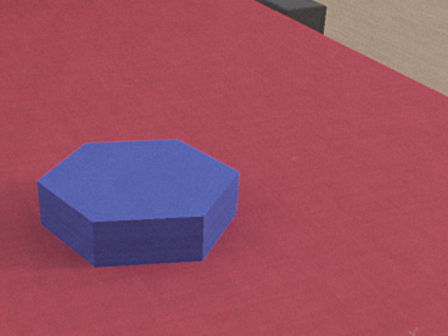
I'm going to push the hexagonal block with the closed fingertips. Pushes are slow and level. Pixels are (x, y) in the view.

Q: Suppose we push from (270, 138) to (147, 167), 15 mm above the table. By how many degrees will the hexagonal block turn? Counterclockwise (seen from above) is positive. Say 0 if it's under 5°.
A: 16

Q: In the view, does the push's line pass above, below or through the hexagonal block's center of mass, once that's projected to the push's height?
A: Above it

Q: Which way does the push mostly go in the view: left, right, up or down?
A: left
